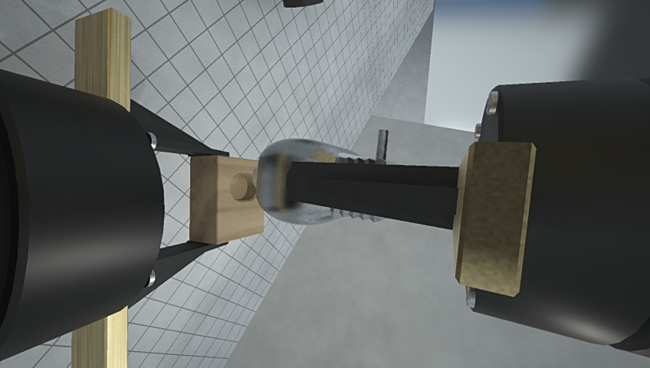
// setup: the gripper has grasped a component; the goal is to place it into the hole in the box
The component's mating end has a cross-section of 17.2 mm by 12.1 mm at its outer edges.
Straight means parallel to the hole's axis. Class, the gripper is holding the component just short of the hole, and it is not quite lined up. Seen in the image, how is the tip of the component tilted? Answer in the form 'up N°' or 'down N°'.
up 5°
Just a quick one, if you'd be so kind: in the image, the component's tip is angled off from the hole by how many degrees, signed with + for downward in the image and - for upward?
-5°
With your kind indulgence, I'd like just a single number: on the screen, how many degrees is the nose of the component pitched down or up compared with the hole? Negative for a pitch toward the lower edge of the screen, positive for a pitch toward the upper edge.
+5°
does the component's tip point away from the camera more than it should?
yes
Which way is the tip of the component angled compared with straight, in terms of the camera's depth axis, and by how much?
Away from the camera, 6°
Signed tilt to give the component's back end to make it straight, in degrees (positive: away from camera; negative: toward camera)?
+6°
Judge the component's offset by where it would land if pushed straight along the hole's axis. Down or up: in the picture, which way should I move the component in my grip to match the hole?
down
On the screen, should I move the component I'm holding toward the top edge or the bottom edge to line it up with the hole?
bottom
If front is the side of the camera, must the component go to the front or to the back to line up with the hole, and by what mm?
To the back, 2.2 mm.
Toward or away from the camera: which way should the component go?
Away from the camera
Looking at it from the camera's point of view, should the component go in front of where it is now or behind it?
behind
